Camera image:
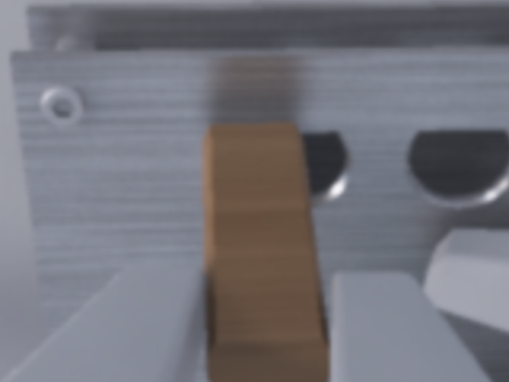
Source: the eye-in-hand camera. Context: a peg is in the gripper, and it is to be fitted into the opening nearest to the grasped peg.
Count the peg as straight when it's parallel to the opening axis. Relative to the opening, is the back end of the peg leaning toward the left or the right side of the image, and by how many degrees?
Toward the right side, 3 degrees
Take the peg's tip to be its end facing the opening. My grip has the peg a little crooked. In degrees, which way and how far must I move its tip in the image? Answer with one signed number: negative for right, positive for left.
-3°
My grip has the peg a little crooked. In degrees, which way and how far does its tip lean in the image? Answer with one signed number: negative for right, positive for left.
3°
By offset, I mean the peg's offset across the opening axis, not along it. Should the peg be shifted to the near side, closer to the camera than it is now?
No
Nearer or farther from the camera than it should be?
nearer
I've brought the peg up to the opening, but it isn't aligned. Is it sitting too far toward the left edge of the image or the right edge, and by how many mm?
The left edge, 4.7 mm
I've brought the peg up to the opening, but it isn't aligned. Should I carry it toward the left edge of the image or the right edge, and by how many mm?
The right edge, 4.7 mm
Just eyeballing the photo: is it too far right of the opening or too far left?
It's too far left.
